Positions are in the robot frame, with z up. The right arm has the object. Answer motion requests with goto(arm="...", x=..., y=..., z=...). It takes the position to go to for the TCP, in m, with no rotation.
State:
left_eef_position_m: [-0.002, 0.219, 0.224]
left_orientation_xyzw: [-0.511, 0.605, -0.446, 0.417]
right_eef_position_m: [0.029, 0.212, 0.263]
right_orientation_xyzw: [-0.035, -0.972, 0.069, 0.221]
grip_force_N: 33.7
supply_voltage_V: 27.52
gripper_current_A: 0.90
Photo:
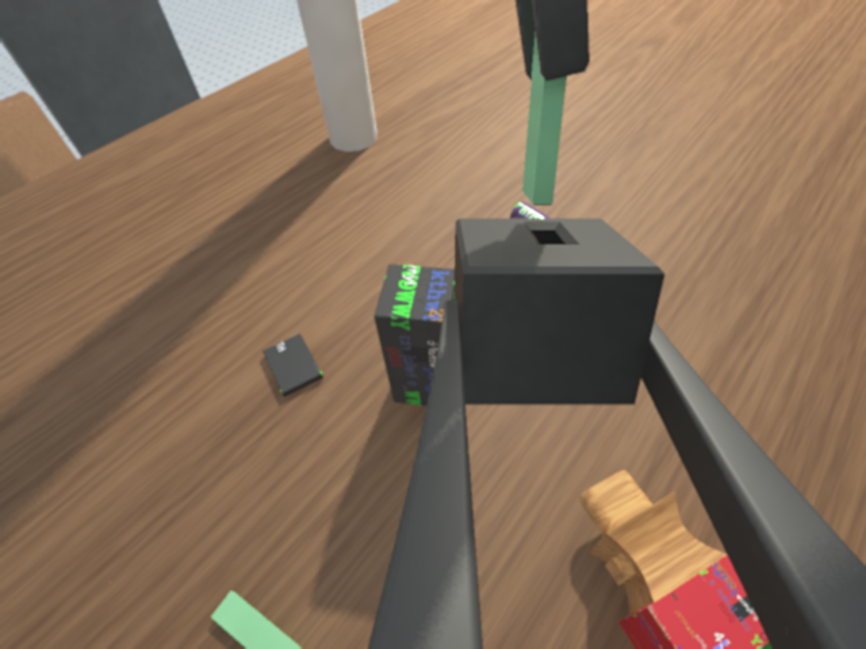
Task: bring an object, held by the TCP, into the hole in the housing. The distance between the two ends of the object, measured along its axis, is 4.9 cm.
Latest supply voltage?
27.52 V
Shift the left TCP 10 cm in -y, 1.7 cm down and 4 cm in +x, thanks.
goto(arm="left", x=0.038, y=0.119, z=0.207)
